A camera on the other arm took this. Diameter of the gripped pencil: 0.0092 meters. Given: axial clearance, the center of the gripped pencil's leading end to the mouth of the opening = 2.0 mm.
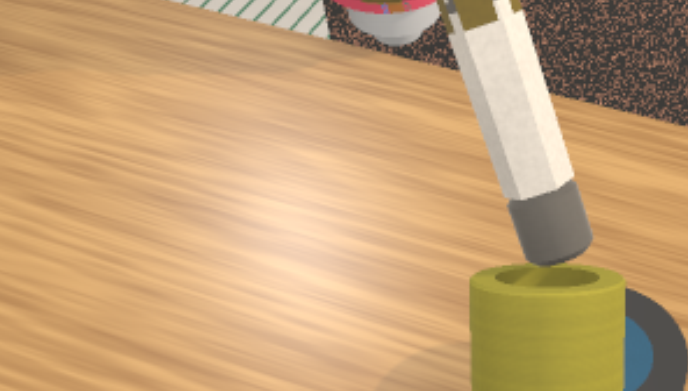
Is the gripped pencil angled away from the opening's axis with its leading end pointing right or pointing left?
right

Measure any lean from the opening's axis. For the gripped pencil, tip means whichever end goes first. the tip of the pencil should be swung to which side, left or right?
left

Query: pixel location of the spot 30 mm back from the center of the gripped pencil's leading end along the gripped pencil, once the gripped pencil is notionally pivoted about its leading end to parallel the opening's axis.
[562, 5]

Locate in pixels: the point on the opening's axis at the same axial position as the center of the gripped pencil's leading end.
[547, 260]

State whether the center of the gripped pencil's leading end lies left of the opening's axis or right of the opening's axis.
right

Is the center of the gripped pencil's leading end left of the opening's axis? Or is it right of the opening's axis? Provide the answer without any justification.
right

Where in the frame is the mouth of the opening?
[547, 276]

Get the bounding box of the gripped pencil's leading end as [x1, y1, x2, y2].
[535, 242, 588, 266]

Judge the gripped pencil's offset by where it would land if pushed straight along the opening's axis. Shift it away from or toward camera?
Toward

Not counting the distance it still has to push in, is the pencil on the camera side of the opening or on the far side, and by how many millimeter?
On the far side, 4 mm.

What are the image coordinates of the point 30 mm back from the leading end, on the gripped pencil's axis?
[483, 18]

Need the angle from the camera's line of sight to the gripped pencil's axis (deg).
72.7°

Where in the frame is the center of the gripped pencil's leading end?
[561, 254]

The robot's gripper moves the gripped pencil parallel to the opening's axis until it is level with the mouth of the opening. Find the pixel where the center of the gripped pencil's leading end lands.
[561, 270]

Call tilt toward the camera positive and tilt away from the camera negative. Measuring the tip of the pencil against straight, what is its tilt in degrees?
-8.0°

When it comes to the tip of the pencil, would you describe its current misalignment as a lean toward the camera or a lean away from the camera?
Away

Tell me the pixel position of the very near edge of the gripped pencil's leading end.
[562, 263]

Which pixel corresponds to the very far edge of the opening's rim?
[547, 266]
